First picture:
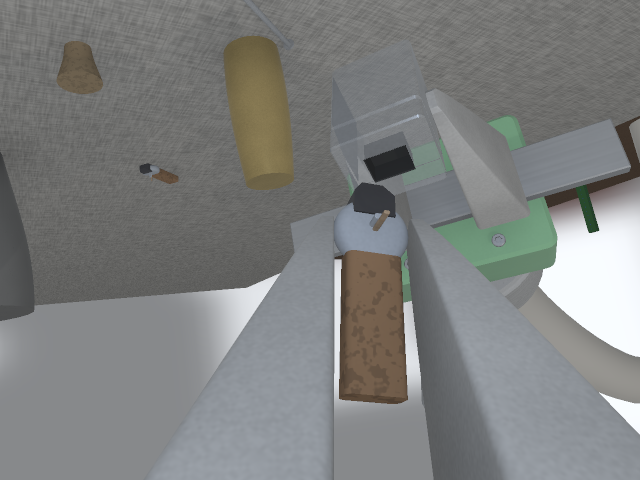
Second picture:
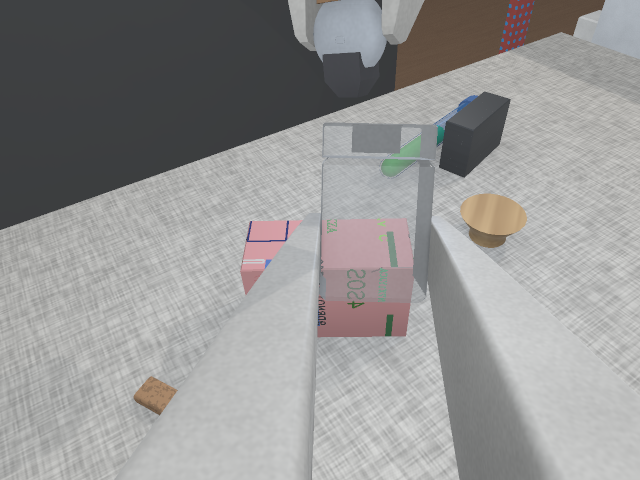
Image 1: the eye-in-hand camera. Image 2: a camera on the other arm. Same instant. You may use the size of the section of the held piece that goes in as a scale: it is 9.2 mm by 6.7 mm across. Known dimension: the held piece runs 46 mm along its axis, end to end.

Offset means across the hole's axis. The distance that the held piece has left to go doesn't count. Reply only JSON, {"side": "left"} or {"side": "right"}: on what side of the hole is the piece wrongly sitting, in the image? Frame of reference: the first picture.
{"side": "left"}
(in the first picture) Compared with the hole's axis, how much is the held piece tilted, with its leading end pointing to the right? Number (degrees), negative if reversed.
2
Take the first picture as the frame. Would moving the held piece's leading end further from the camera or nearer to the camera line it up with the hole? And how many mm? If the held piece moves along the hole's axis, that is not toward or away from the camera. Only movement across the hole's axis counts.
1.5 mm nearer
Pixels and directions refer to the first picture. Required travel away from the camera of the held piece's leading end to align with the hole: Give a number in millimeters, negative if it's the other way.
-1.5
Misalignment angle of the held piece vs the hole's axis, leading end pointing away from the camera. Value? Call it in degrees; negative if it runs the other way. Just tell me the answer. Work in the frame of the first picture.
-13
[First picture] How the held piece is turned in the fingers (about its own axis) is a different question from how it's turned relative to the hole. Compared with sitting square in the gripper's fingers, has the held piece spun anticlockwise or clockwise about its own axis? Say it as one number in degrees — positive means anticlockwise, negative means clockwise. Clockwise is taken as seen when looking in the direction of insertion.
-12
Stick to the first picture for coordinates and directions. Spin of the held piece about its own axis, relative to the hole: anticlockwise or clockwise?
Clockwise
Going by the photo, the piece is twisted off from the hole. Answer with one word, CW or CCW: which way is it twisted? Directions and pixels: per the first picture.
CW
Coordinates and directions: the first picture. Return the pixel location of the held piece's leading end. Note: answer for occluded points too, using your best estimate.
(370,188)
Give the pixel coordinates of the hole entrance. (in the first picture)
(389,164)
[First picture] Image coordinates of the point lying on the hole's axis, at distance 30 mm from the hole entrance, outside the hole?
(399,264)
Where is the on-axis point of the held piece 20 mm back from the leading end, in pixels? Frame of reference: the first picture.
(371,267)
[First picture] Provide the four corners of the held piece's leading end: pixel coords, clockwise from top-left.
(362,182), (382,185), (377,194), (357,190)
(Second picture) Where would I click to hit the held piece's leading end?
(352,96)
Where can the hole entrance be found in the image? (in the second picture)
(376,125)
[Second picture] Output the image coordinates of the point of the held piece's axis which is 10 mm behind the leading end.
(349,45)
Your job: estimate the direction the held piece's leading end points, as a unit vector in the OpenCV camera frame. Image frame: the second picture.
[0.09, 0.92, 0.39]
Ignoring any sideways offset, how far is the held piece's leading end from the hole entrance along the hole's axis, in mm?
5.9 mm
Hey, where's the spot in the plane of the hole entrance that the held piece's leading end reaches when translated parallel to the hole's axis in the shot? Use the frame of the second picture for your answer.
(351,124)
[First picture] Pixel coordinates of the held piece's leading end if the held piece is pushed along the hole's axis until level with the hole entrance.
(369,171)
